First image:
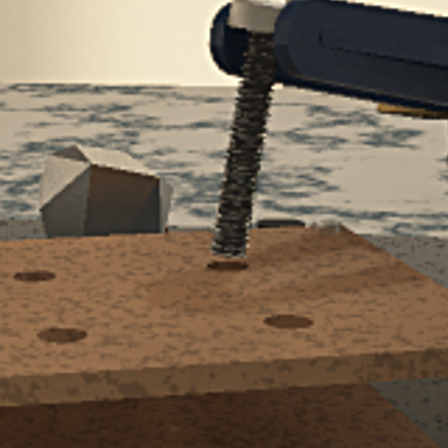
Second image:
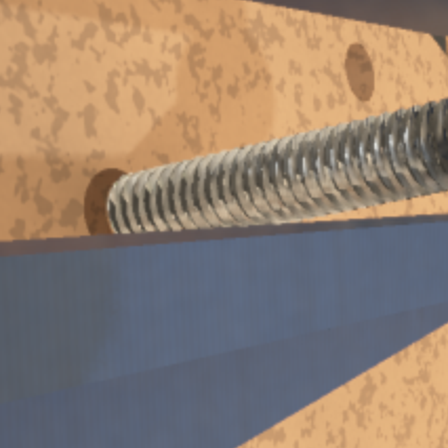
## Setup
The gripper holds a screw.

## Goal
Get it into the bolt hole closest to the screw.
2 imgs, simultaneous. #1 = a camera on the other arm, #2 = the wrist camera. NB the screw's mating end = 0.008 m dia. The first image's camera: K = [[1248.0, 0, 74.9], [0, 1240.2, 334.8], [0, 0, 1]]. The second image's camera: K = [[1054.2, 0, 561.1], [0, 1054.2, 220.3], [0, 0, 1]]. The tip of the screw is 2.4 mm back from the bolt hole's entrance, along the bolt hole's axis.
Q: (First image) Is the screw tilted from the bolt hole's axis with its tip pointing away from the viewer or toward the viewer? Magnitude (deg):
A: toward, 2°
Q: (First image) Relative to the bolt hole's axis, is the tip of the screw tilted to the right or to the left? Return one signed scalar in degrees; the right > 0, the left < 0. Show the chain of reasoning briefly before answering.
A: Tip at (227, 254)
50 mm back along its center line: (269, 10)
If it were straight, that would be at (232, 8)
The difference has a component of 36.6 px to the right
At about 5.14 px/mm, that's 36.6 / 5.14 = 7.1 mm
Its rear end leans asin(7.1 / 50) = 8° that way, so its tip points to the left
Answer: -8
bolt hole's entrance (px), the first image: (227, 266)
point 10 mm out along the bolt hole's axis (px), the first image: (228, 219)
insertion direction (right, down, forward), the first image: [0.01, 0.95, 0.30]
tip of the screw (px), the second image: (135, 213)
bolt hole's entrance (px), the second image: (116, 212)
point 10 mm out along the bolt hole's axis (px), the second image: (200, 202)
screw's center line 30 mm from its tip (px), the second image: (383, 159)
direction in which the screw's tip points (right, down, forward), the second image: [-0.89, 0.15, 0.43]
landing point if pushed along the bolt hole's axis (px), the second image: (116, 215)
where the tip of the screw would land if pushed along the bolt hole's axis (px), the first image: (226, 265)
